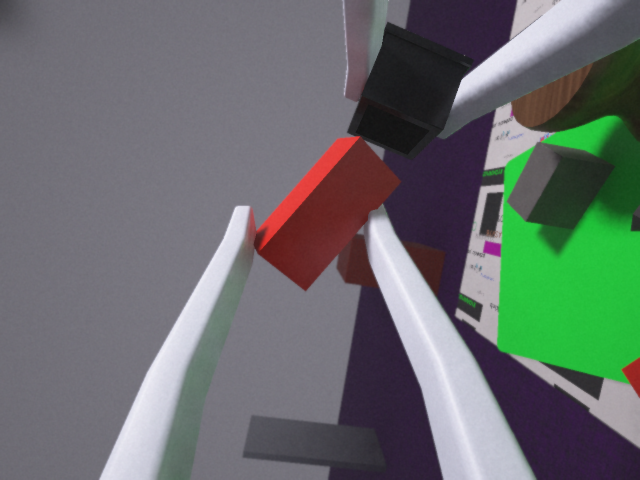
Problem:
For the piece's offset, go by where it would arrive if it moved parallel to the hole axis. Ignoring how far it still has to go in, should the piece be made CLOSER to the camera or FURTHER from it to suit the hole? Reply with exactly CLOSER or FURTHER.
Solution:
CLOSER
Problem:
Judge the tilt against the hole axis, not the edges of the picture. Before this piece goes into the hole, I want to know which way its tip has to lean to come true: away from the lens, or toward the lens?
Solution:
Away from the lens
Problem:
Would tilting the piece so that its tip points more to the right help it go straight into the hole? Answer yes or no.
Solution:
no
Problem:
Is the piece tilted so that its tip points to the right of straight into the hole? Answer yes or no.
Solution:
yes
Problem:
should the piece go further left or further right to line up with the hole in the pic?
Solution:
further right
